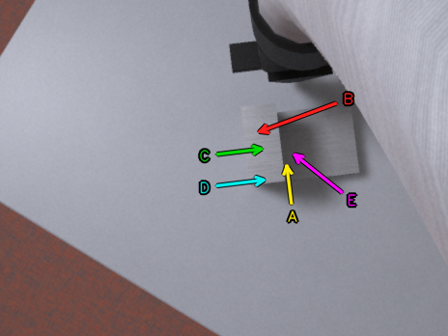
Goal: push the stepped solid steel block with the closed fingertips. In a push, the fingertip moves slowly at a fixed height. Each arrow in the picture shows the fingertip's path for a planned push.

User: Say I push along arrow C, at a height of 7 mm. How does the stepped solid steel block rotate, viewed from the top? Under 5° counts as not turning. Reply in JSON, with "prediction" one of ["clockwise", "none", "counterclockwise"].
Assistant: {"prediction": "none"}
